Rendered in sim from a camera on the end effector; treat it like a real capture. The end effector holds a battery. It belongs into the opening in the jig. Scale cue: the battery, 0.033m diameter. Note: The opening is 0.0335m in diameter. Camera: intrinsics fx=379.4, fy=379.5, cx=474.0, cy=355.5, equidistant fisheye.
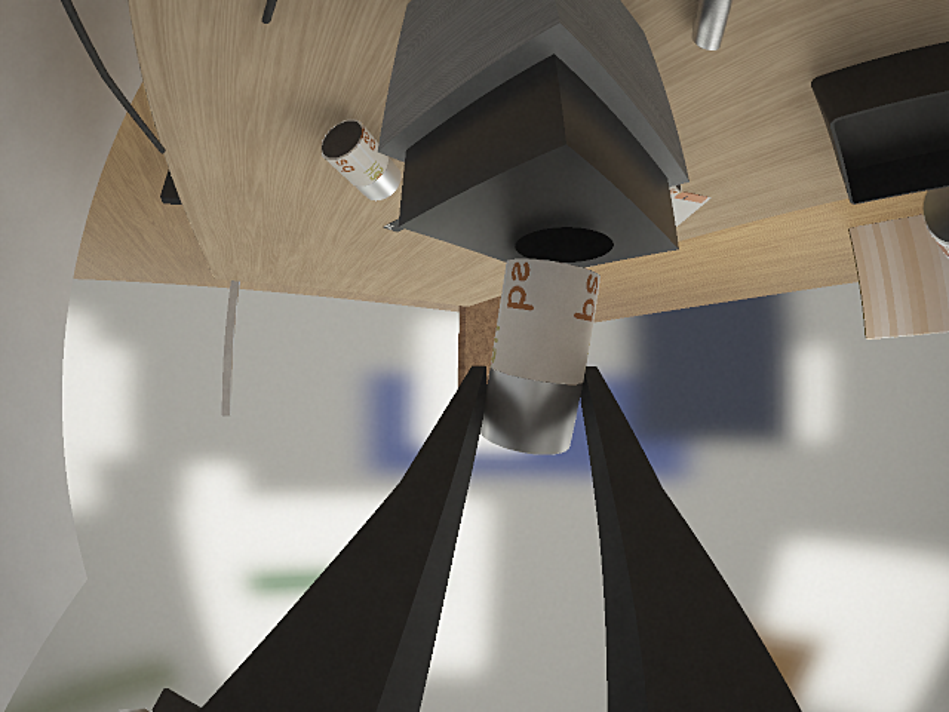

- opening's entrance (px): [564, 247]
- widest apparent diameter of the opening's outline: 99 px
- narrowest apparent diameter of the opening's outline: 35 px
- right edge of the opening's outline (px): [613, 246]
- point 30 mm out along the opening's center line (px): [566, 335]
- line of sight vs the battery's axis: 82 degrees
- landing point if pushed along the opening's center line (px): [552, 252]
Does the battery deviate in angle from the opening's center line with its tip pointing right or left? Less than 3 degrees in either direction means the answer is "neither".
right
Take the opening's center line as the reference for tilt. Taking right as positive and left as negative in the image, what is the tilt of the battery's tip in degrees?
10°
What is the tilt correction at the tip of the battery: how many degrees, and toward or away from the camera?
9° away from the camera
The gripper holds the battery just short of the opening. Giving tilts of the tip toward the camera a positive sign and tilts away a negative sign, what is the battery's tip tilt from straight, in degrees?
+9°
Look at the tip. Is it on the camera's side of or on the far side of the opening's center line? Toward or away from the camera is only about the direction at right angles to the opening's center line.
far side
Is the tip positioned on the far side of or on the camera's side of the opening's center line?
far side
